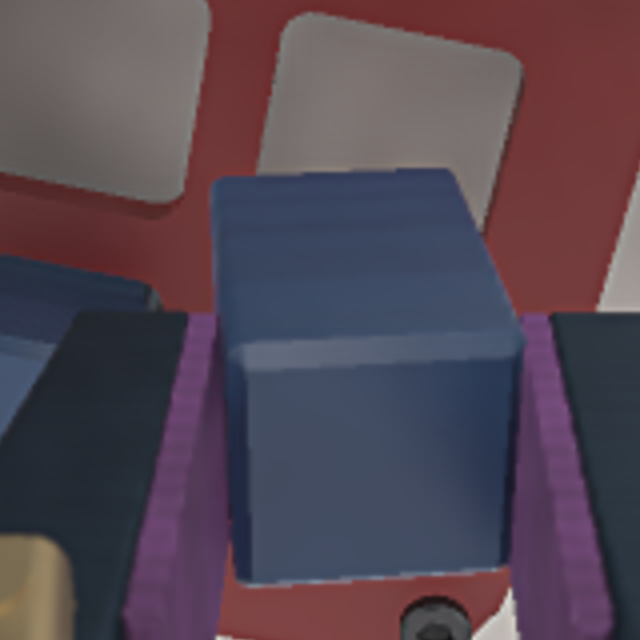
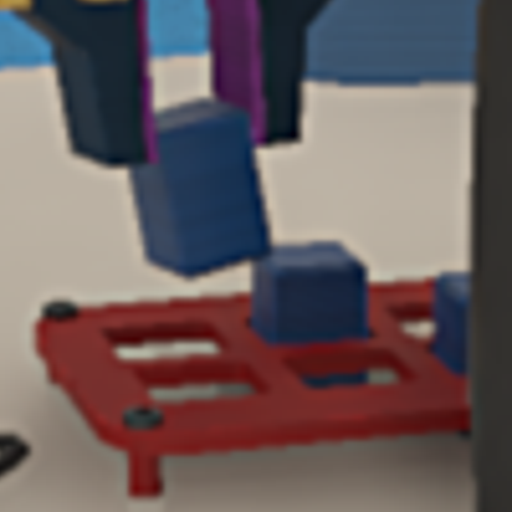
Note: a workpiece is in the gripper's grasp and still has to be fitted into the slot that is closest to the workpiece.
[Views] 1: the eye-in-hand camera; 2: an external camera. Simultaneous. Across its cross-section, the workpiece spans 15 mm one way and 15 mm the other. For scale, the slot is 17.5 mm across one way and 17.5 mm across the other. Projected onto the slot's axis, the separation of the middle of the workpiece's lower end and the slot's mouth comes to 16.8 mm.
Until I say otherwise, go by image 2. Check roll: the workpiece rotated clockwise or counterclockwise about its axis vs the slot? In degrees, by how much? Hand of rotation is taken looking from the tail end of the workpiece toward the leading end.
11.3° counterclockwise
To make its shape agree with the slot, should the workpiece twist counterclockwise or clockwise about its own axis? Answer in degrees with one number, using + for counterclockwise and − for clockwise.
-11.3
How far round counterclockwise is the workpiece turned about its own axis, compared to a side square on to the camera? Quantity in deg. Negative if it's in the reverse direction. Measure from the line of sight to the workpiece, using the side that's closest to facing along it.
22.2
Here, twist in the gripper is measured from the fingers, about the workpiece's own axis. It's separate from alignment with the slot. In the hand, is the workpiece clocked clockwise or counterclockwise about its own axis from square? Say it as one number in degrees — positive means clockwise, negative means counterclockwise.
0.5
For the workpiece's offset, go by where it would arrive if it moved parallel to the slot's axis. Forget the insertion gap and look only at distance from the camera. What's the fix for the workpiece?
Move it toward the camera.
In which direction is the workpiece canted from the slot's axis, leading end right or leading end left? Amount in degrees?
9.3° right
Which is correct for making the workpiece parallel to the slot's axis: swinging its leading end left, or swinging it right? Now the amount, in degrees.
9.3° left
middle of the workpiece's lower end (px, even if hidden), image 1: (331, 275)
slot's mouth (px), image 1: (384, 150)
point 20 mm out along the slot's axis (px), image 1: (381, 256)
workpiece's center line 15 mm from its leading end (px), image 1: (361, 401)
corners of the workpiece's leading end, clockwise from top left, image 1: (224, 184), (438, 175), (430, 359), (231, 370)
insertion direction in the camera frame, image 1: [0.04, -0.44, 0.90]
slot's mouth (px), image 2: (201, 380)
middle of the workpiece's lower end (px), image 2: (210, 261)
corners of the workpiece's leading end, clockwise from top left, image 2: (152, 266), (231, 243), (269, 257), (189, 281)
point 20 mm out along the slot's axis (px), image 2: (198, 247)
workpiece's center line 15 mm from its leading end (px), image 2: (191, 161)
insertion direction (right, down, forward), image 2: [0.00, 0.91, 0.41]
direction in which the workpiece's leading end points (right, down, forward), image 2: [0.16, 0.90, 0.41]
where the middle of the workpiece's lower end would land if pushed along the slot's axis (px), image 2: (213, 373)
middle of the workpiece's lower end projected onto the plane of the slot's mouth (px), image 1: (340, 184)
